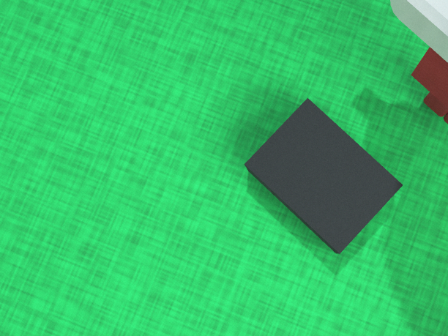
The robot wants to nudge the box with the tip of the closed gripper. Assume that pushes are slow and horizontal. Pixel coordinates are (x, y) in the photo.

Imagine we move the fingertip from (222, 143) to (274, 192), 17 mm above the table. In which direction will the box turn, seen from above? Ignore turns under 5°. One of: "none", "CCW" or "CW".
CCW
